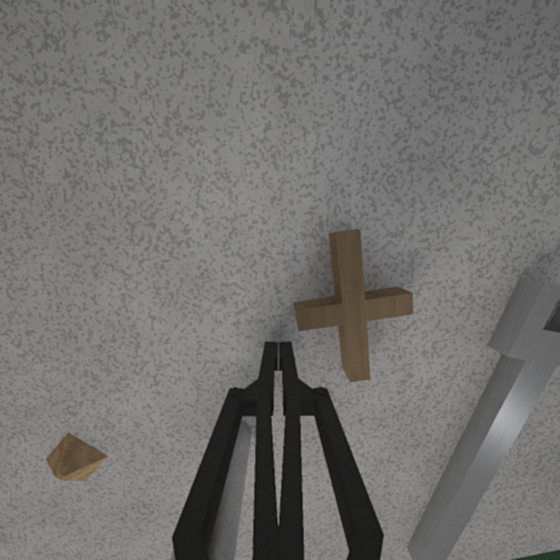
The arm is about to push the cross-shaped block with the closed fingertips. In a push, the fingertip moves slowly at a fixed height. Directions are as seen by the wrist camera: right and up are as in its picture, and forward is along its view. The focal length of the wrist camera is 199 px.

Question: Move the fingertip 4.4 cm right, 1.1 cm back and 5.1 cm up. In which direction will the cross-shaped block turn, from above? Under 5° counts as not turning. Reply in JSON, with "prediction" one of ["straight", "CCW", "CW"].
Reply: {"prediction": "CW"}
